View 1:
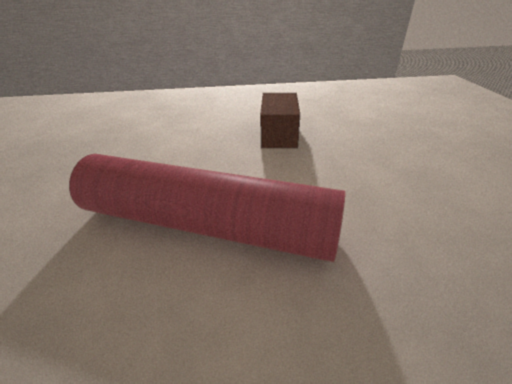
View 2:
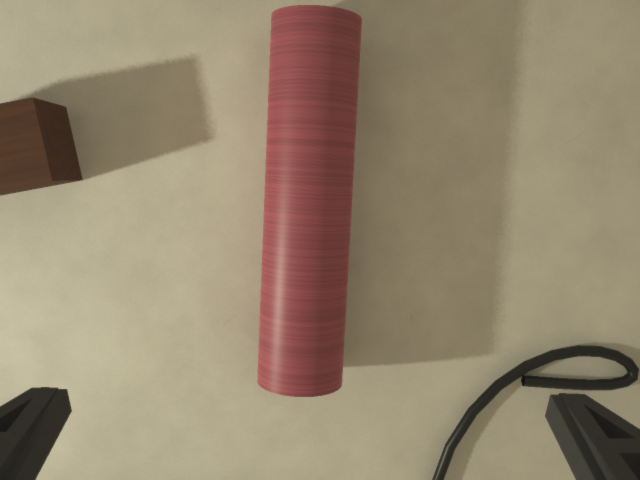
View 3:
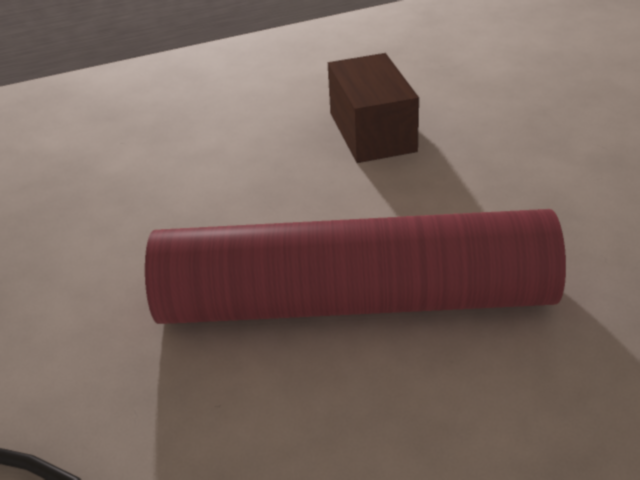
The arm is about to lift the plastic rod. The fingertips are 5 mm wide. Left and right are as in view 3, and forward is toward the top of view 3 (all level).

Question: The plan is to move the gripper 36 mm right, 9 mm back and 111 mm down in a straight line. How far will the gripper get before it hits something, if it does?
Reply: All the way
